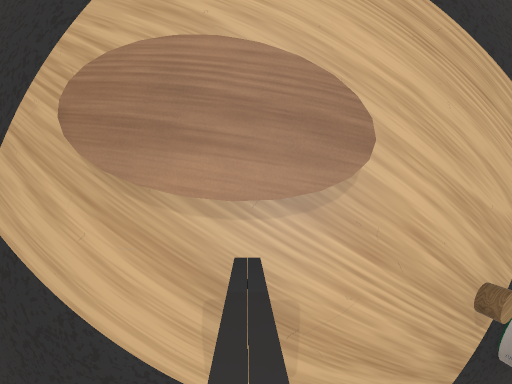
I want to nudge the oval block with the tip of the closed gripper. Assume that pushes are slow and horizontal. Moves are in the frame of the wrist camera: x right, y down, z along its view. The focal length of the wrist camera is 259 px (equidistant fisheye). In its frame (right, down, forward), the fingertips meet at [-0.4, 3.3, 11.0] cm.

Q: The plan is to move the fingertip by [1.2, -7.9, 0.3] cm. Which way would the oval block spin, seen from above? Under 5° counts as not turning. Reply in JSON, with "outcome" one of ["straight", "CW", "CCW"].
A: {"outcome": "CCW"}

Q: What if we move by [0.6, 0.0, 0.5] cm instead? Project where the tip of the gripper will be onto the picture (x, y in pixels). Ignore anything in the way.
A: [260, 264]
